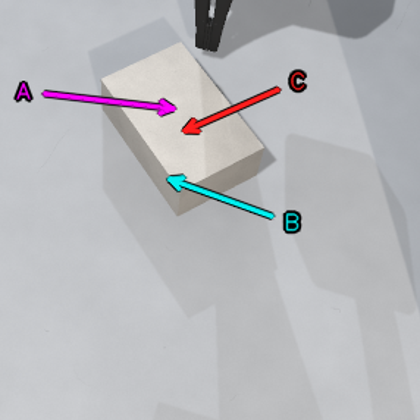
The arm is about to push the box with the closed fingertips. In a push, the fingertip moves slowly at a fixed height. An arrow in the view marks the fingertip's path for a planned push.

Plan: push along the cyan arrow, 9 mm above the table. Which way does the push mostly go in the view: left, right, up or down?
left

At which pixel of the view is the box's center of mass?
[179, 127]

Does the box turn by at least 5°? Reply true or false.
true
